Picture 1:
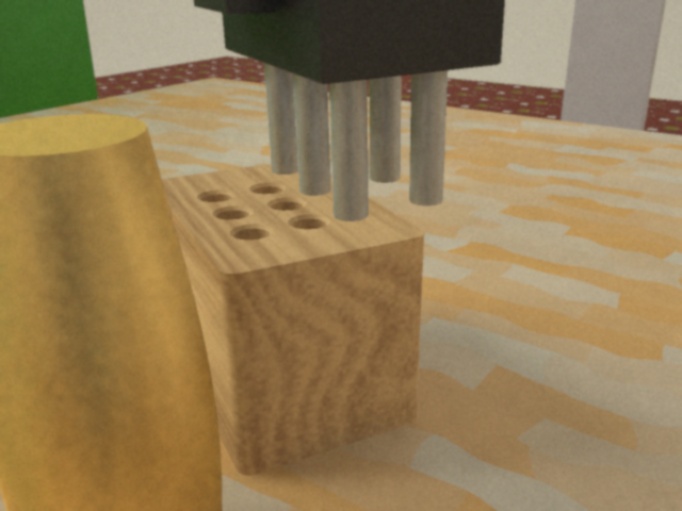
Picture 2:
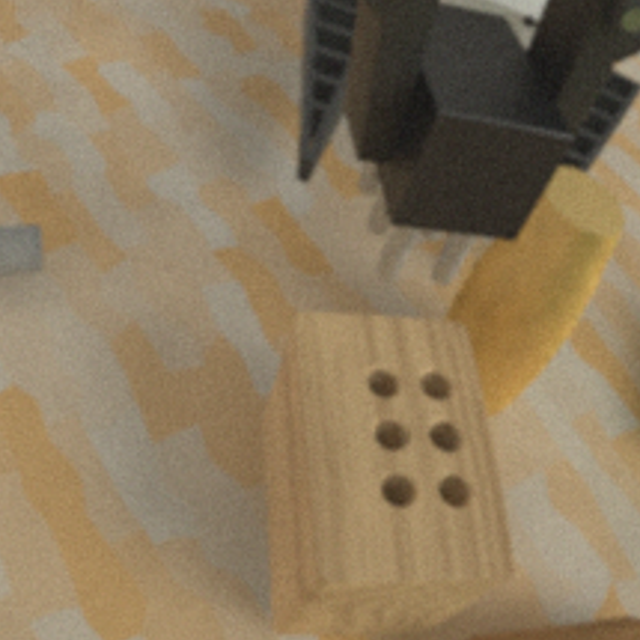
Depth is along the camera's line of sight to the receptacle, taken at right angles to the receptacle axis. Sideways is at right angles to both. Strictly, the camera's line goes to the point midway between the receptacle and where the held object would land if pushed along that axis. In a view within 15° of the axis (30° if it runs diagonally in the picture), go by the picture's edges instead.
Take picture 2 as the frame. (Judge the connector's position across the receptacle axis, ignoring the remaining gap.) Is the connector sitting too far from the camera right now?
Yes
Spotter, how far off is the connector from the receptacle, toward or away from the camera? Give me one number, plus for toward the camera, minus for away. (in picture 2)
-32.6 mm
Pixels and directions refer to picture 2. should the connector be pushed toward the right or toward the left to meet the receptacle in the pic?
toward the right
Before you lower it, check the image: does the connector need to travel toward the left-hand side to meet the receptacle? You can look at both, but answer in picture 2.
No
